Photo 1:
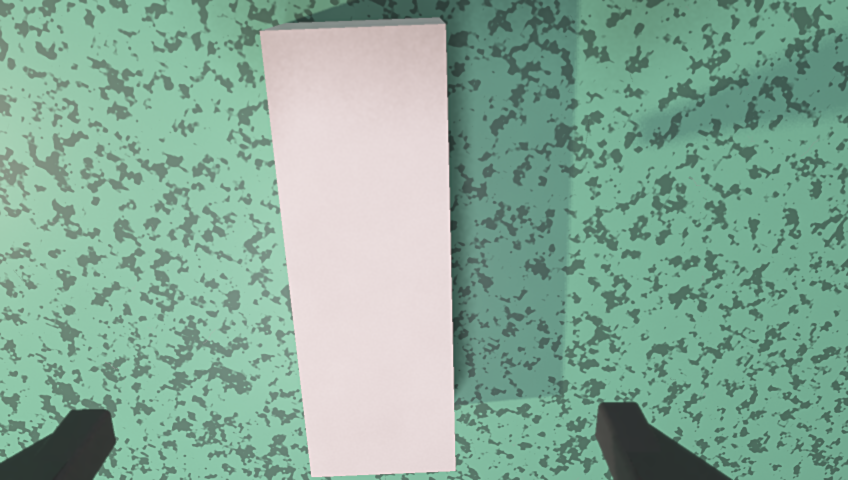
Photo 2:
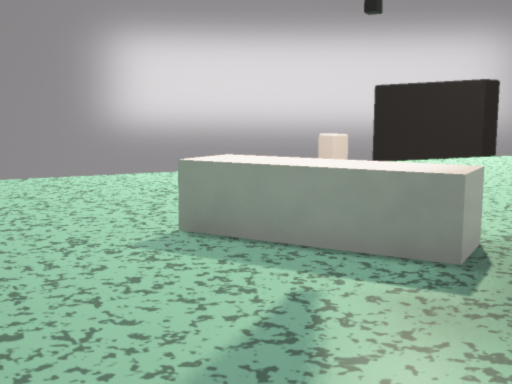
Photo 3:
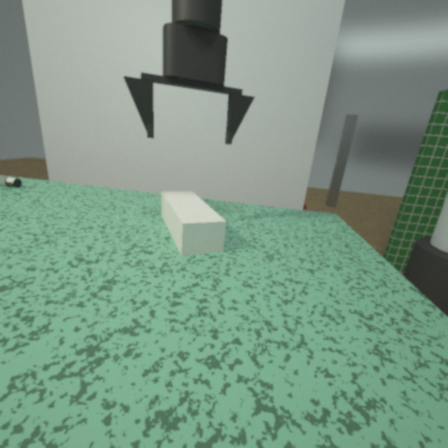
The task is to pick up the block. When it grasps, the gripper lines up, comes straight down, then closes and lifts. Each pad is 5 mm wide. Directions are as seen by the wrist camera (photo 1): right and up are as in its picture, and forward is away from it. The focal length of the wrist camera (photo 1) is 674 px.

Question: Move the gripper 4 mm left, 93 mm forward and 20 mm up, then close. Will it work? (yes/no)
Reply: yes
